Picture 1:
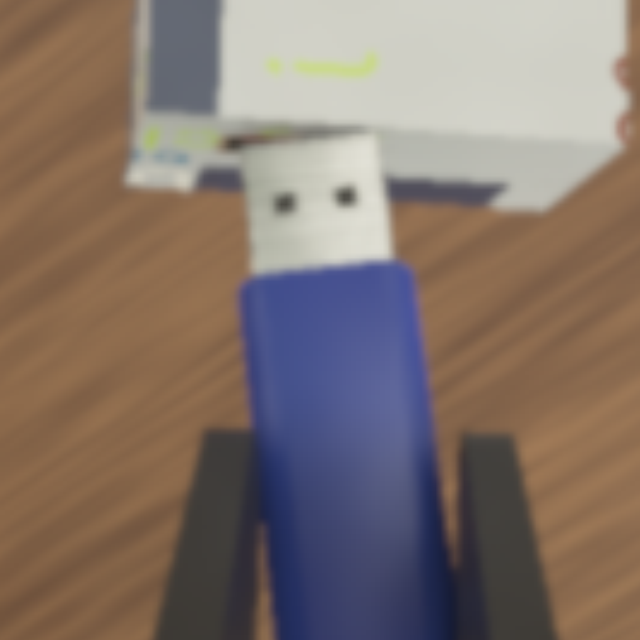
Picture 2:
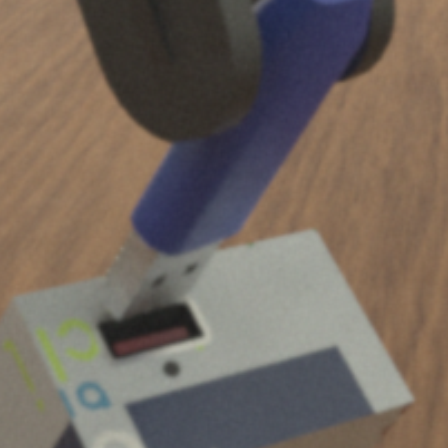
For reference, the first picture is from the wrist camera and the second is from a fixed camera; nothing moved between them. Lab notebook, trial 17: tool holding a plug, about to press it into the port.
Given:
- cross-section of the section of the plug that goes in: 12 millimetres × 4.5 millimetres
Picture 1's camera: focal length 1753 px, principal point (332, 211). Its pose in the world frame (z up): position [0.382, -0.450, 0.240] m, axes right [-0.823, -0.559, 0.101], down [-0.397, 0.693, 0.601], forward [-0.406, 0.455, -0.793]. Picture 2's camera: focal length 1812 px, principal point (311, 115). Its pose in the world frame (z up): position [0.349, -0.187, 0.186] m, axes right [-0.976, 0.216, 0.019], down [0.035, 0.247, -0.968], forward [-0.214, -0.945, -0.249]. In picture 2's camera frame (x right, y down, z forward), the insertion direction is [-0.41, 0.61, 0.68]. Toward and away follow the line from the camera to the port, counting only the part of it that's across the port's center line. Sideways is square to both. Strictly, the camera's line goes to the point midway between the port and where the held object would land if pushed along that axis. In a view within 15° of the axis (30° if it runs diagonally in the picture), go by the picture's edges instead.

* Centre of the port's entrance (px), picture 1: (294, 147)
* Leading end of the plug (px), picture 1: (308, 146)
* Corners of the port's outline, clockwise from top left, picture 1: (228, 135), (369, 144), (358, 159), (222, 150)
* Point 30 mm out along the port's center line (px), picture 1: (287, 482)
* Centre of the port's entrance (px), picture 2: (150, 330)
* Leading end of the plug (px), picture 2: (142, 293)
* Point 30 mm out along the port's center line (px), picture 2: (252, 174)
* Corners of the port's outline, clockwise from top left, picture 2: (93, 323), (187, 300), (206, 337), (112, 361)
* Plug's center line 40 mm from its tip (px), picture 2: (298, 40)
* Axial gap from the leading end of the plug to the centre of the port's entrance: 1.1 mm
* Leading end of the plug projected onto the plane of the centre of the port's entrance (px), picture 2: (139, 298)
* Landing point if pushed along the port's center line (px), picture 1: (309, 135)
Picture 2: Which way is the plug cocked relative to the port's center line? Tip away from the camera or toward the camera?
Toward
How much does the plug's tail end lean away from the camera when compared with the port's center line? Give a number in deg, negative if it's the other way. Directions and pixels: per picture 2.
9
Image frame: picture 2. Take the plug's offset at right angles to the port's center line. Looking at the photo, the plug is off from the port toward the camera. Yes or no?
No
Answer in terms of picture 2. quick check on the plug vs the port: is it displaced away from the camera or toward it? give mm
away from the camera, 3.0 mm
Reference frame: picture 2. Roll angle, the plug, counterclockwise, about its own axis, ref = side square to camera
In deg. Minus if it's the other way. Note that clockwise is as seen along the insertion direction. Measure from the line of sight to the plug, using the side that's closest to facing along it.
-27
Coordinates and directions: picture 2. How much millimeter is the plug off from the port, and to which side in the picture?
3.1 mm to the left
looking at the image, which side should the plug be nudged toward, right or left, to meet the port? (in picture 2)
right
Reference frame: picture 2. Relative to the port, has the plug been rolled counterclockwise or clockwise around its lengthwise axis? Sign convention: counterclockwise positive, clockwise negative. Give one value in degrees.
11
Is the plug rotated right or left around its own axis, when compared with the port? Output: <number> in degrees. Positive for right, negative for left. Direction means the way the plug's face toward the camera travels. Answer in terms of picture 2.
11
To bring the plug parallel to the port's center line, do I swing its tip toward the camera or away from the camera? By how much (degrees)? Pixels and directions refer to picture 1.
Toward, 5°
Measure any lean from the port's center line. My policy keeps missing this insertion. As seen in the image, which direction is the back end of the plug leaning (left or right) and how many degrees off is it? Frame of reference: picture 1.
Right, 8 degrees
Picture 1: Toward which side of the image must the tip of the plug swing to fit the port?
Right
